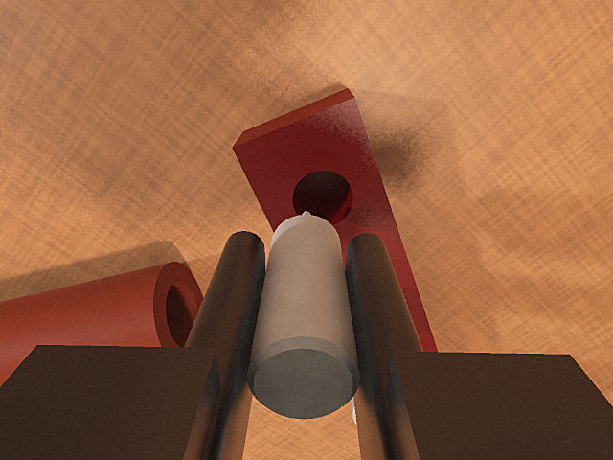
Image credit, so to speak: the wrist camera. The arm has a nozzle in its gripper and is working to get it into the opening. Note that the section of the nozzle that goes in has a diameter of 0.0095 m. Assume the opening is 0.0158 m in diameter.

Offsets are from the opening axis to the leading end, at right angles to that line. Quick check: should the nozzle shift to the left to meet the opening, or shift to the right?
It should shift to the right.
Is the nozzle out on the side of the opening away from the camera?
Yes
